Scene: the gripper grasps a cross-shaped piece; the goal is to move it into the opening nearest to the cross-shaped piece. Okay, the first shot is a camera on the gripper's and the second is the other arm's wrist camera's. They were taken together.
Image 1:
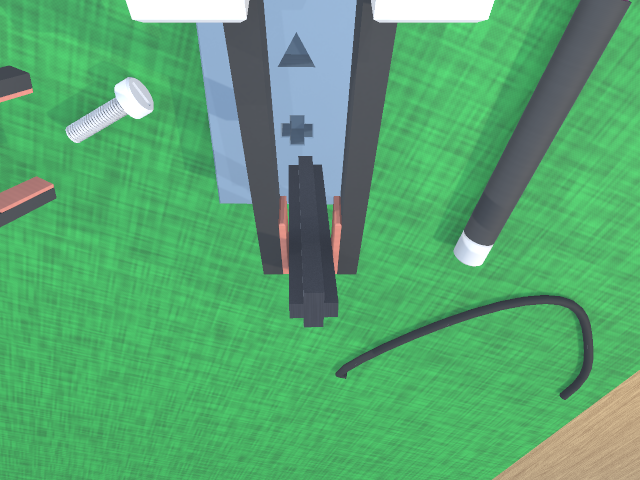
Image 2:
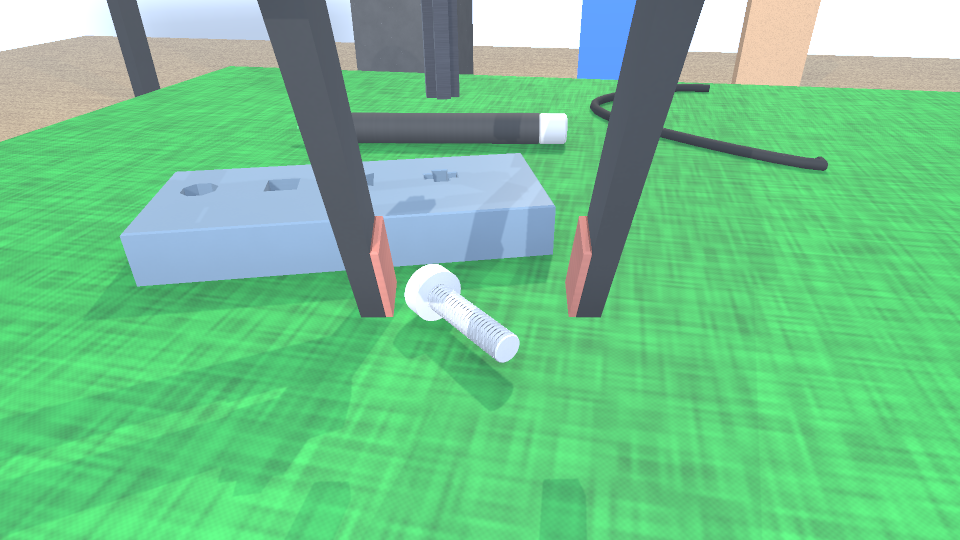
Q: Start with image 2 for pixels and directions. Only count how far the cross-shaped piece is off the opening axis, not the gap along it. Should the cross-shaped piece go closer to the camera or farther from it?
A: Closer
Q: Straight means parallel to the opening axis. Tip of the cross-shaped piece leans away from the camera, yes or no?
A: No
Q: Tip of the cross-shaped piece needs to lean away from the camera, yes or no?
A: Yes
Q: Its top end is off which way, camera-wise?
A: Away from the camera.
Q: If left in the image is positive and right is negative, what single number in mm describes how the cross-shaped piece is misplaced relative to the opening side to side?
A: -1.9 mm
